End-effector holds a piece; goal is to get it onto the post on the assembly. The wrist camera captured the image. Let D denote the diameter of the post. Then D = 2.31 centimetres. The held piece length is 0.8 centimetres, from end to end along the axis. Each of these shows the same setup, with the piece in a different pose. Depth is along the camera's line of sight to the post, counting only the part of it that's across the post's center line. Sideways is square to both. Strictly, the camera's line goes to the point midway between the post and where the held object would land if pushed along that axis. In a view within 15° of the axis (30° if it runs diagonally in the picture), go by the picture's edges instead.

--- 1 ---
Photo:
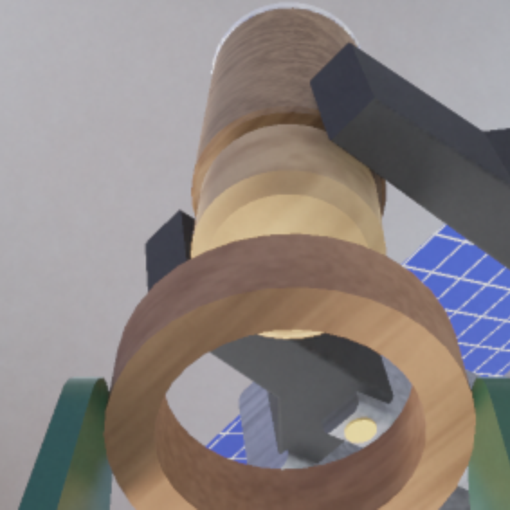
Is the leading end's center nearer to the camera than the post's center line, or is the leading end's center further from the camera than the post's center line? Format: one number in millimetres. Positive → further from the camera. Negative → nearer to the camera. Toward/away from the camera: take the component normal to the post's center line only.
0
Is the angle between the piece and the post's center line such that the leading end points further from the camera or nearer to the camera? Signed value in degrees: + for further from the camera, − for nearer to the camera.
-3
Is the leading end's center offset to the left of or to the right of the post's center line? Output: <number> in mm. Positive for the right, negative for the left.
0
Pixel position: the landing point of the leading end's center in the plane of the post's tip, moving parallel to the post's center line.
(288, 266)
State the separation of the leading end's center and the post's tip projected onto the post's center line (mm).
20

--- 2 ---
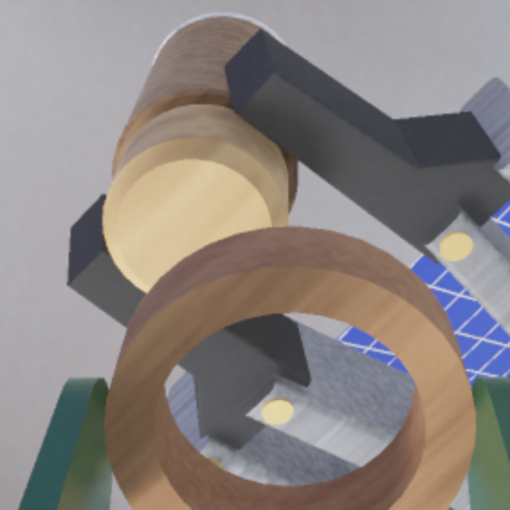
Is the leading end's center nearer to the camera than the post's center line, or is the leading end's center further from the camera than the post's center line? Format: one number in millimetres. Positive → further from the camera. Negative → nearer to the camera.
+2
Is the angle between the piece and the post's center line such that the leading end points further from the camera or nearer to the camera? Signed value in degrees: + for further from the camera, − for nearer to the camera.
0
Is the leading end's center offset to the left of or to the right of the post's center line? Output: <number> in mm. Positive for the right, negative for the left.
+12
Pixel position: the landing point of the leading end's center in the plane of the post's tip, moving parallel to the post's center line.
(290, 257)
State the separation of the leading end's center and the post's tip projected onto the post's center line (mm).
26

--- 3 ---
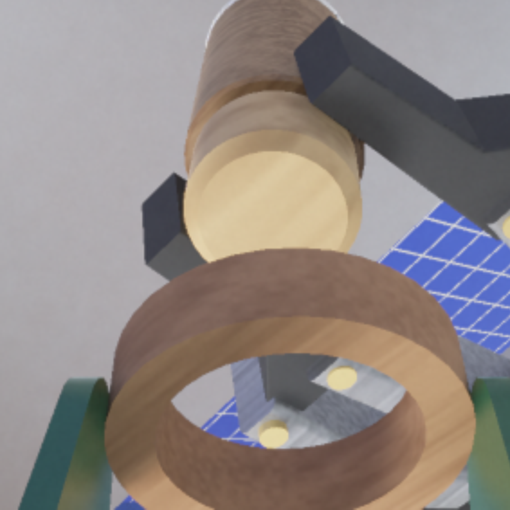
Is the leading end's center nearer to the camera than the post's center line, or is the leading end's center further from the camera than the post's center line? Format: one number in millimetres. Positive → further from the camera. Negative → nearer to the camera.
-1
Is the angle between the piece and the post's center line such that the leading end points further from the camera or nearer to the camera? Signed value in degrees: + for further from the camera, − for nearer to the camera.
-13
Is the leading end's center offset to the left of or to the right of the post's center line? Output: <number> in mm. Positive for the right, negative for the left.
+2
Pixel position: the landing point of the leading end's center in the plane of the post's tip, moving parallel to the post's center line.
(288, 211)
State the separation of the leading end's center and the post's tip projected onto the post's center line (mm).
31

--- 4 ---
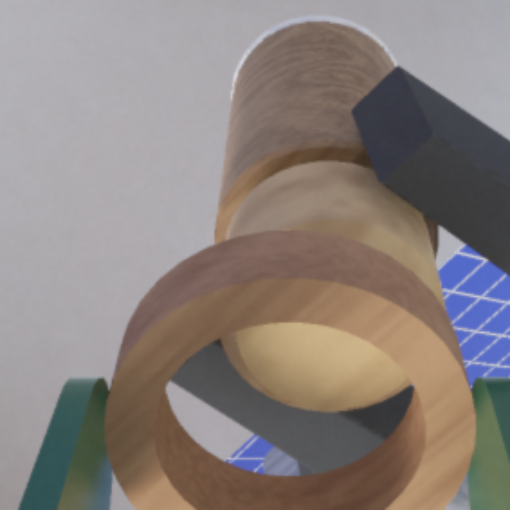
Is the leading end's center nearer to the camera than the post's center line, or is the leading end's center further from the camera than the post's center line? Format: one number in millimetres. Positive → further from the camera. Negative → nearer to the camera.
+4
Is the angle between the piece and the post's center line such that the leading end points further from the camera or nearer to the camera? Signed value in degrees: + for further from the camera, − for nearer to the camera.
0
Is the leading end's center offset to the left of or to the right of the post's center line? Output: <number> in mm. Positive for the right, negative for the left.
-4
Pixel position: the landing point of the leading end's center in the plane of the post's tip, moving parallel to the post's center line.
(290, 364)
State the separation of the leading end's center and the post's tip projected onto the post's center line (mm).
2

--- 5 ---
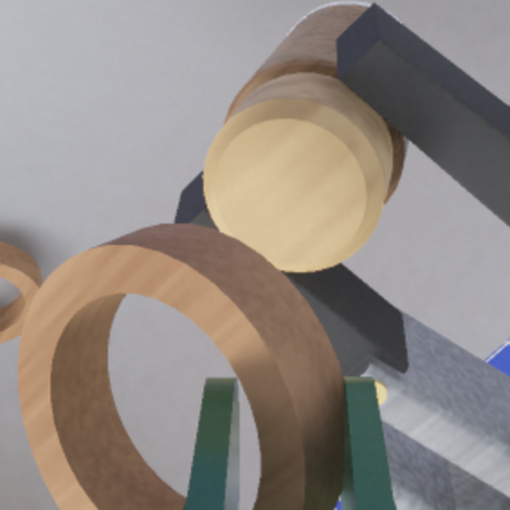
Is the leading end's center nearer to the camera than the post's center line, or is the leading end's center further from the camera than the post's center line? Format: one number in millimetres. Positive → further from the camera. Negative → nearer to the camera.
+10
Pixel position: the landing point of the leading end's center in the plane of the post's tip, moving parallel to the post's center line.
(264, 261)
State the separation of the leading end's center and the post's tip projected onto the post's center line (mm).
30

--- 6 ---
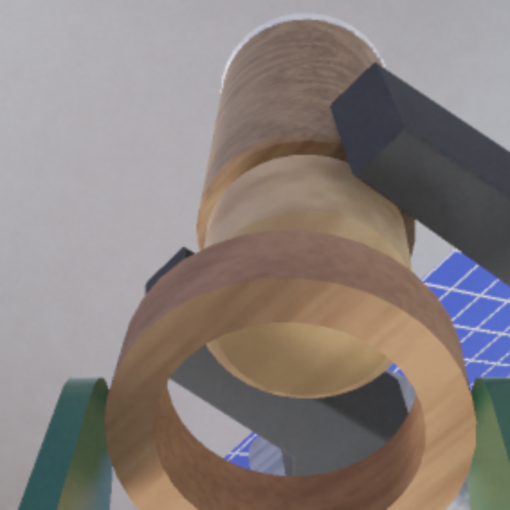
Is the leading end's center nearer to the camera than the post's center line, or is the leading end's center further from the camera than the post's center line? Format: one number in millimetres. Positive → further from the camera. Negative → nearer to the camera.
+3
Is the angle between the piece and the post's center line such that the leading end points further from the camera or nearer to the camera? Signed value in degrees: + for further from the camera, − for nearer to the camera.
0
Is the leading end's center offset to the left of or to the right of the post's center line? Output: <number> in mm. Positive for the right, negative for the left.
-1
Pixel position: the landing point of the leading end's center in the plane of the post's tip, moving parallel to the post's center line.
(292, 345)
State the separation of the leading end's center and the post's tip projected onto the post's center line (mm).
5

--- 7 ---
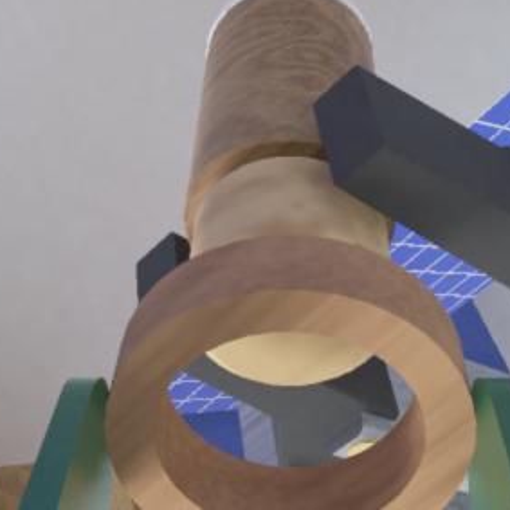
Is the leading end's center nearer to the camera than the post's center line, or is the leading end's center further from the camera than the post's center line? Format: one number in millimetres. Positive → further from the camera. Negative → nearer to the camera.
-2
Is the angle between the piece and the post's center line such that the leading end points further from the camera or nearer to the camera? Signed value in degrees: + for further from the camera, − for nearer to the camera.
+4
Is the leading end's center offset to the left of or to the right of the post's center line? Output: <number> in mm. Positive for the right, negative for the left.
0
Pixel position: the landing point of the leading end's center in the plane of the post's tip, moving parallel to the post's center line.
(290, 308)
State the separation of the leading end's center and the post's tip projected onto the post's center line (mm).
9

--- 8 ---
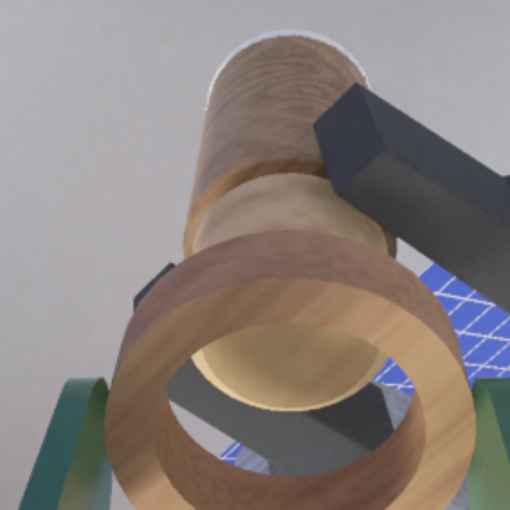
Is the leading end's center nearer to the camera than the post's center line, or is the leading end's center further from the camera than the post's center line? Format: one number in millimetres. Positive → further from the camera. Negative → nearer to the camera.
0
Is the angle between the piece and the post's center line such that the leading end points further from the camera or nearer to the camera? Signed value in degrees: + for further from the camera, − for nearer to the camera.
0
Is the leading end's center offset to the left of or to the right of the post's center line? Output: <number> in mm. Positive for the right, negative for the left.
0
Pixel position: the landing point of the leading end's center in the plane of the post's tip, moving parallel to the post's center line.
(290, 335)
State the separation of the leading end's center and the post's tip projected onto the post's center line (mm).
7
